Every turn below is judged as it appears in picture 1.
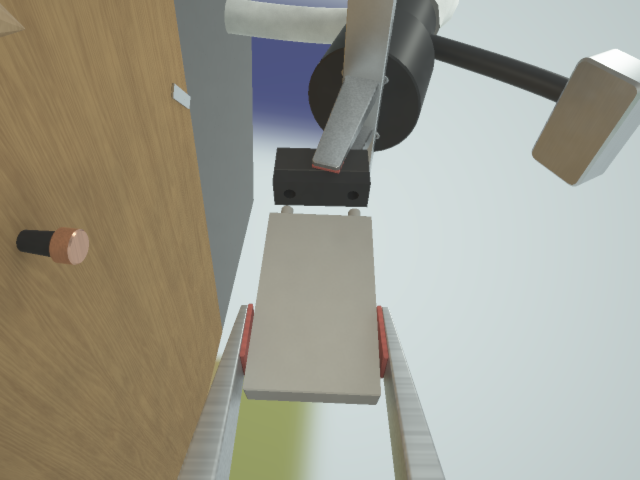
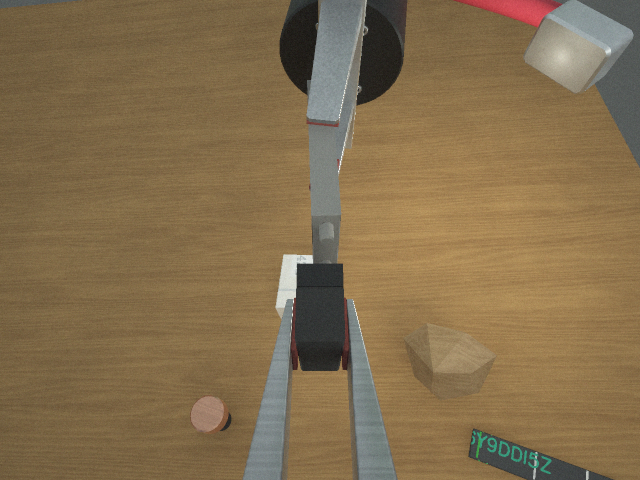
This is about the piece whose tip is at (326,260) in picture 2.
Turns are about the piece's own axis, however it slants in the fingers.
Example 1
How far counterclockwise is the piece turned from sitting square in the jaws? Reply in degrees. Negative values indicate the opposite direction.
0.0
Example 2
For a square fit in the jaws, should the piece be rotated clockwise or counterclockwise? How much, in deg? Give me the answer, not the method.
0.0 degrees
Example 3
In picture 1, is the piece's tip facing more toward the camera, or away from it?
away
